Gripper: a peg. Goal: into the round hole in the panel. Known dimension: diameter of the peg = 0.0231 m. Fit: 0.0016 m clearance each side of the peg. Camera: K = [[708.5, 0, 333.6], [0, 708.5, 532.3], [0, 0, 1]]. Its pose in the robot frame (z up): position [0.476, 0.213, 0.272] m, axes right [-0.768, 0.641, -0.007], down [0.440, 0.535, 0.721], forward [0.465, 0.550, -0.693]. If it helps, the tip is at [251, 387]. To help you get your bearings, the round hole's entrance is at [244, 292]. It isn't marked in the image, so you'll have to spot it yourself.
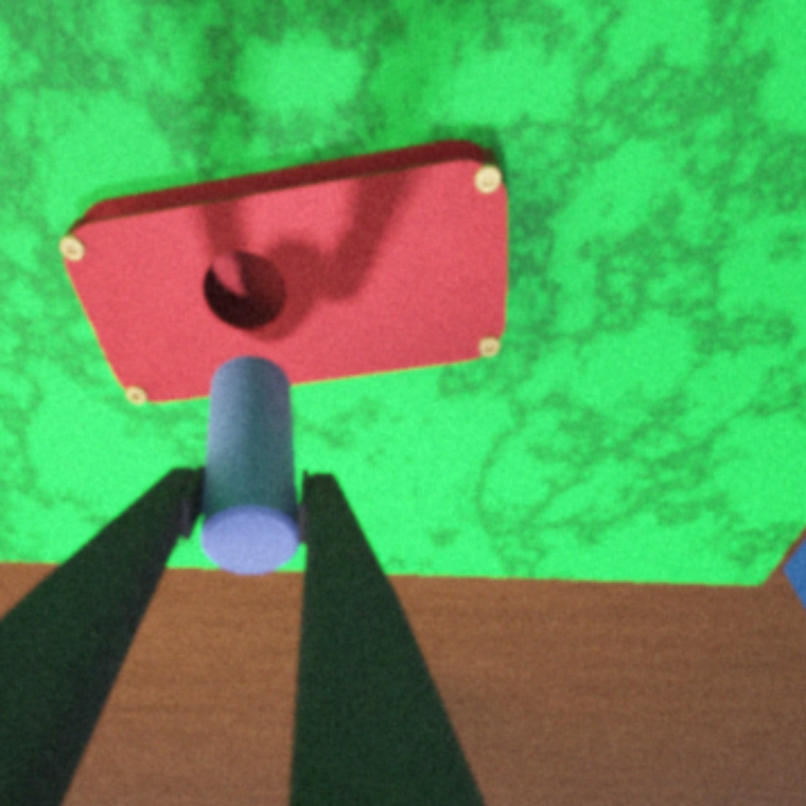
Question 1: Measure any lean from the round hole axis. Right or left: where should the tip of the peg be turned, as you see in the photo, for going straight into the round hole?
right
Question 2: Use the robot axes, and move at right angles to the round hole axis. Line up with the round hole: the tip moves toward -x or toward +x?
-x
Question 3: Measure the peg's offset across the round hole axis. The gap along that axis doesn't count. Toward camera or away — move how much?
11 mm toward the camera.
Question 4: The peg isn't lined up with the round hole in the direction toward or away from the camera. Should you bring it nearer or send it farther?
Nearer
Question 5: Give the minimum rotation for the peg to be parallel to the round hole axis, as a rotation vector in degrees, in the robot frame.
[4, 3, 0]
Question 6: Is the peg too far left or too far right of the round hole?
right
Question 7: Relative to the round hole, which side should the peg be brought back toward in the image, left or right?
Left
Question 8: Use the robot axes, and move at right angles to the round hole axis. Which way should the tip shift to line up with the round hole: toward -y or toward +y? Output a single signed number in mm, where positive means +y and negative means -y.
-12
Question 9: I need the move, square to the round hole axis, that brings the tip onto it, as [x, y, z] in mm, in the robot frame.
[-5.1, -12.1, 0.0]
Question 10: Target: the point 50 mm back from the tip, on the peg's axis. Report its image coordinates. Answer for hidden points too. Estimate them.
[251, 507]
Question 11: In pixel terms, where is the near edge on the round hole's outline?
[251, 252]
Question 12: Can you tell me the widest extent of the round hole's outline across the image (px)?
87 px
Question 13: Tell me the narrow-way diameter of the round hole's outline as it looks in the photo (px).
77 px
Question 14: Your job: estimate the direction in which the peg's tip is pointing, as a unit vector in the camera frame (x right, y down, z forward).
[-0.08, -0.73, 0.68]
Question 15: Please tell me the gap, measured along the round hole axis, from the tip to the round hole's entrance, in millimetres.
32 mm
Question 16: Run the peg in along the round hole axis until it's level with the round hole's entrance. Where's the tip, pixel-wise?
[260, 329]
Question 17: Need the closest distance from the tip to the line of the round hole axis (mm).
13 mm
